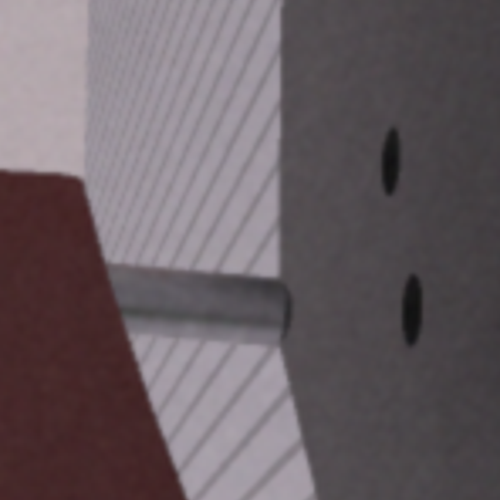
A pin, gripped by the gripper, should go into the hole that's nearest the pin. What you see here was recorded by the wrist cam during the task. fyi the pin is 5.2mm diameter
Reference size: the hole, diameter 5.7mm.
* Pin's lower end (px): (285, 313)
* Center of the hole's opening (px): (412, 310)
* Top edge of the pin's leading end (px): (287, 289)
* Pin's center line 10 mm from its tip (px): (157, 301)
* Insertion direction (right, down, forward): [0.99, 0.06, 0.08]
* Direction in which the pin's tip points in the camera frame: [0.99, 0.10, 0.11]
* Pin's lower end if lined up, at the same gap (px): (285, 302)
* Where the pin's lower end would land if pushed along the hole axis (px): (412, 320)
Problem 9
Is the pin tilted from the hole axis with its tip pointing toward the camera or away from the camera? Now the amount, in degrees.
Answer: Away, 2°
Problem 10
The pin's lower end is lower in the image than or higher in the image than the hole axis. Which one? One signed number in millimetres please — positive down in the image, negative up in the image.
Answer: 0.8
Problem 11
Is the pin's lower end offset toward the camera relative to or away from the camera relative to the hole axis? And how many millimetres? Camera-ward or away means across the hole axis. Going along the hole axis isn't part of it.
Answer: Toward, 0.3 mm
